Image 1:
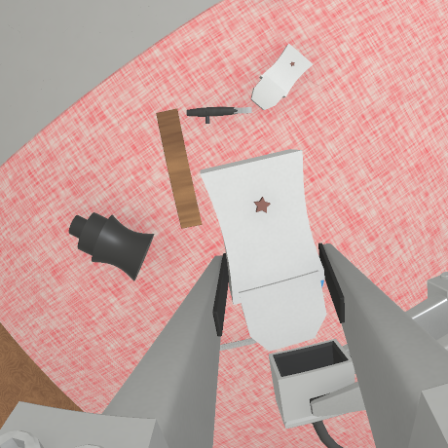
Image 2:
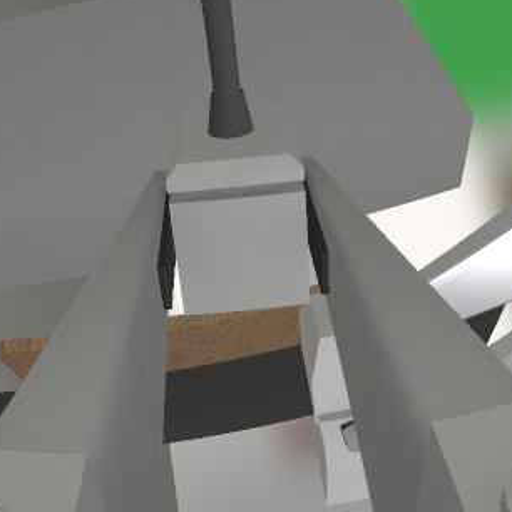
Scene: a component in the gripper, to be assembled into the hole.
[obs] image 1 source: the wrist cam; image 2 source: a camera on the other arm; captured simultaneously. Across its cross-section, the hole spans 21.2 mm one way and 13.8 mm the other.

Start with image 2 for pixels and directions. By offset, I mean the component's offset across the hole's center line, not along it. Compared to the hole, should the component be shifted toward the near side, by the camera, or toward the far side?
Toward the near side, 10.4 mm.
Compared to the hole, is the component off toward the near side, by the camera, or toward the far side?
Toward the far side, 10.4 mm.
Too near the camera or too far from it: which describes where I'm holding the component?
Too far from it.
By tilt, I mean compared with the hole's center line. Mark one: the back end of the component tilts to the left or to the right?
right
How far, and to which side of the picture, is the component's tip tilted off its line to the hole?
3° to the left
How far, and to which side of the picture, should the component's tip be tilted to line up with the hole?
3° to the right
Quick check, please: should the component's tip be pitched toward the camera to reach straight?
No
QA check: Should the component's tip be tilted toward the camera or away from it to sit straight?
The tip should be tilted 5° away from the camera.
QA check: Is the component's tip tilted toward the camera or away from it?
The tip is tilted 5° toward the camera.
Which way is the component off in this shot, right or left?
It's off to the right.
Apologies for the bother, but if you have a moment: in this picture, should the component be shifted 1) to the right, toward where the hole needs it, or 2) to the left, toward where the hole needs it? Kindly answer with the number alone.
2
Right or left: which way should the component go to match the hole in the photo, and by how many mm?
Left, 15.9 mm
